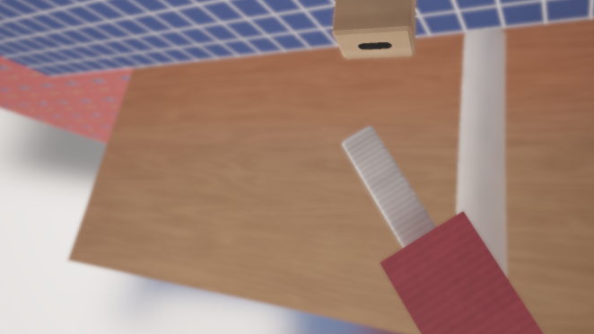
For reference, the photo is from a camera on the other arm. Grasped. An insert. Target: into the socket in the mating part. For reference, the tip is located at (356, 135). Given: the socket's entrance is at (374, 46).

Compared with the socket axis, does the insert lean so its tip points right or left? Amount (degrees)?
Left, 33°

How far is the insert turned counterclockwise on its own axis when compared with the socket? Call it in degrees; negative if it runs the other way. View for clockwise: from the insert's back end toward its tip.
-3

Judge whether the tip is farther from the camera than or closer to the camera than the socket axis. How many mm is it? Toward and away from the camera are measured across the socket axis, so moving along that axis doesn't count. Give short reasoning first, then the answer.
Tip at (356, 135), socket at (374, 46)
Gap along the axis ≈ 12.4 mm
Pushed straight in, it lands at (363, 32)
Its miss has a component of 12.6 px closer to the camera
Scale that way ≈ 4.31 px/mm
Offset = 12.6 / 4.31 = 2.9 mm
Final answer: Closer, 2.9 mm

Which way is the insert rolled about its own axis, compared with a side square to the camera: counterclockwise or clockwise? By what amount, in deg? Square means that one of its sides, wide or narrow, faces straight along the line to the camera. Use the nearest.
Clockwise, 3°

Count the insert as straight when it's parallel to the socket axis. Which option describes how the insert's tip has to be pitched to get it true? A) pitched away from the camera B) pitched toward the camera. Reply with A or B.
B

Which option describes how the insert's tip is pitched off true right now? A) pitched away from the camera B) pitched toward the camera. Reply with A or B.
A
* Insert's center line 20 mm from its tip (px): (471, 321)
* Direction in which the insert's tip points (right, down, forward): [-0.48, -0.76, 0.43]
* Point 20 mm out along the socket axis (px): (366, 213)
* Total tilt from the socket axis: 34°
